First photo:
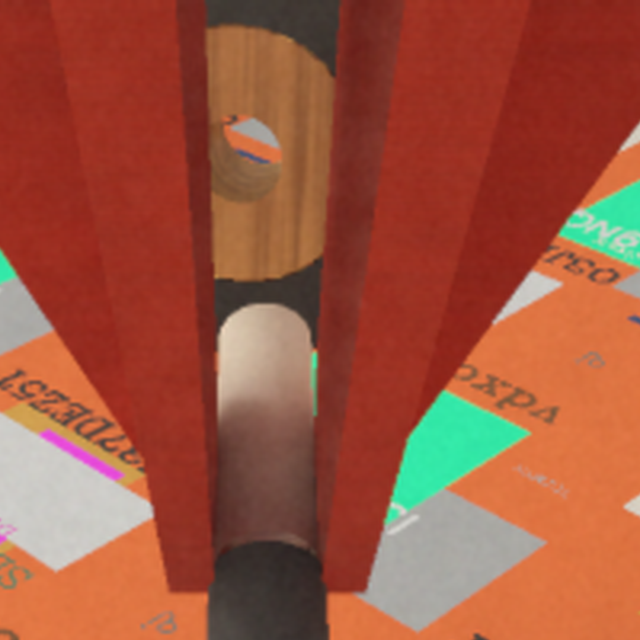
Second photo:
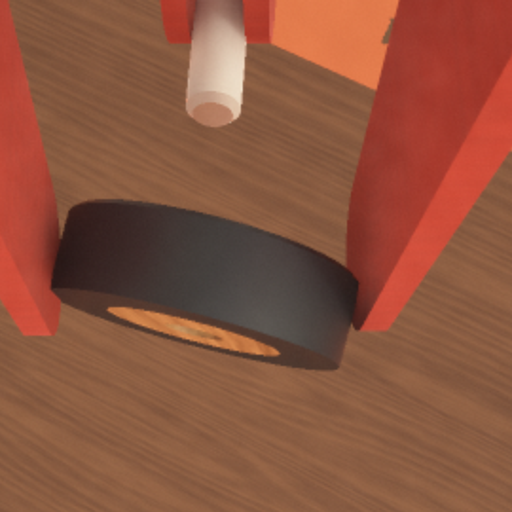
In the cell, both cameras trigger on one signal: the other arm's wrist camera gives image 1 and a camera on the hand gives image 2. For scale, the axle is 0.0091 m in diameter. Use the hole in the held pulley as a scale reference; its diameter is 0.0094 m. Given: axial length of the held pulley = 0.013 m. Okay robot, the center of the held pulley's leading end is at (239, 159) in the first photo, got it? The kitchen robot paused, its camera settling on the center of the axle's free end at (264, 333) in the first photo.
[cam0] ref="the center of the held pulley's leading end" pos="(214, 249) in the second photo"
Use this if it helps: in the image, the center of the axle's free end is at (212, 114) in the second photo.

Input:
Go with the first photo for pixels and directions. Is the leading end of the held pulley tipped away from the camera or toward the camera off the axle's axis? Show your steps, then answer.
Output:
Leading end at (239, 159)
10 mm back along its center line: (257, 130)
If it were straight, that would be at (239, 108)
The difference has a component of 20.1 px away from the camera
At about 8.19 px/mm, that's 20.1 / 8.19 = 2.5 mm
Its tail end leans asin(2.5 / 10) = 14° that way, so its leading end points toward the camera
So: Toward
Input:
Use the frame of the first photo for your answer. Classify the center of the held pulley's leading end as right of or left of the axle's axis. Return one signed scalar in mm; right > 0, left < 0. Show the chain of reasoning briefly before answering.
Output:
Leading end at (239, 159), axle at (264, 333)
Gap along the axis ≈ 25.7 mm
Pushed straight on, it lands at (238, 310)
Its miss has a component of 26.2 px left
Scale that way ≈ 10.1 px/mm
Offset = 26.2 / 10.1 = 2.6 mm
So: -2.6
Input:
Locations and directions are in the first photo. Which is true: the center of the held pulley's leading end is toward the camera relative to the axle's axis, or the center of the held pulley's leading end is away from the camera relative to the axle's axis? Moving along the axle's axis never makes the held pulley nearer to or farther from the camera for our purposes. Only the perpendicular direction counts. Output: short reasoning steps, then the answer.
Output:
The first photo: leading end at (239, 159), axle at (264, 333)
The second photo: leading end at (214, 249), axle at (212, 114)
Let g be the gap along the axis, d the offset away from the first photo's camera, and s the offset to the right in the first photo
s ≈ -2.6 mm
In the first photo it looks 18.2 mm out along the axis: 0.62 g - 0.78 d - 0.01 s = 18.2
In the second photo it looks 19.5 mm out along the axis: 0.83 g + 0.56 d + 0.07 s = 19.5
Solving: g = 25.7 mm, d = -2.9 mm
So: Toward
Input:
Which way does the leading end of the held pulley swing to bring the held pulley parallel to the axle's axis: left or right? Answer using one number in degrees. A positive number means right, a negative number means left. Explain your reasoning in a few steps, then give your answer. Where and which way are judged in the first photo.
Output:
Leading end at (239, 159)
10 mm back along its center line: (257, 130)
If it were straight, that would be at (239, 108)
The difference has a component of 17.6 px right
At about 8.92 px/mm, that's 17.6 / 8.92 = 2.0 mm
Its tail end leans asin(2.0 / 10) = 12° that way, so its leading end points left
So: 12
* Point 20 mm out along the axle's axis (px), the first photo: (263, 214)
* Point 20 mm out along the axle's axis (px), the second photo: (202, 224)
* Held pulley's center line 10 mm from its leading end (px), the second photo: (198, 312)
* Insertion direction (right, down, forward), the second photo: [0.09, -0.96, 0.25]
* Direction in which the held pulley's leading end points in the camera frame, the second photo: [0.25, -0.97, -0.02]
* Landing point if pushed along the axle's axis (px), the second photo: (227, 104)
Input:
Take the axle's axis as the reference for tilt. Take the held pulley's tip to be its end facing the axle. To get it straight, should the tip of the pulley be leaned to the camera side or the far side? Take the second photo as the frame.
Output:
Lean it 16° to the far side.
